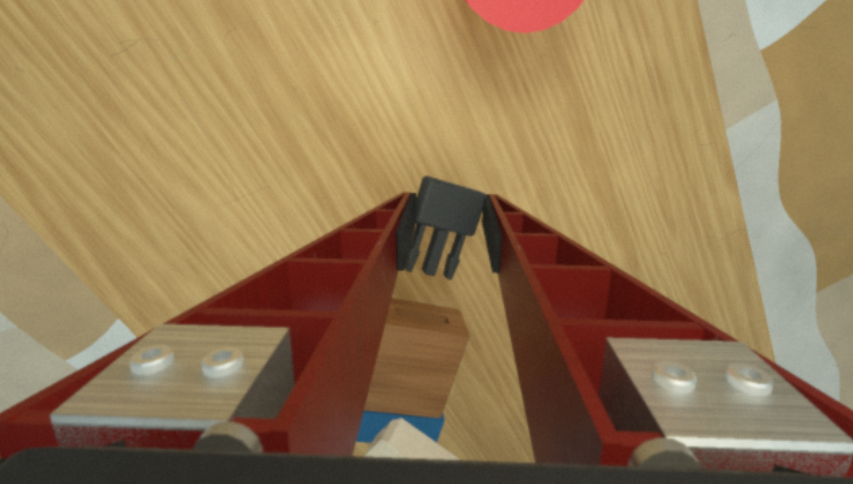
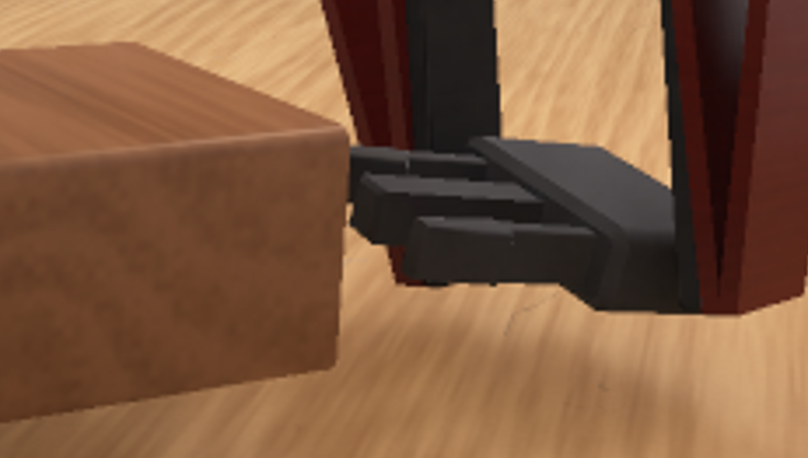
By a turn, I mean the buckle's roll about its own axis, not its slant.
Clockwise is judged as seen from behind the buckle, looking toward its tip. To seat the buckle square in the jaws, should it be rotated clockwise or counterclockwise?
clockwise
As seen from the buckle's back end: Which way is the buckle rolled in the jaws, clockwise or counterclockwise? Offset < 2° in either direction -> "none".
counterclockwise
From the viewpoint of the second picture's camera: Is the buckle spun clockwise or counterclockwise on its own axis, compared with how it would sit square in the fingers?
clockwise
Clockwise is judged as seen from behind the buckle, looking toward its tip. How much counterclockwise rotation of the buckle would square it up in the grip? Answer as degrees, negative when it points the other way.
-22
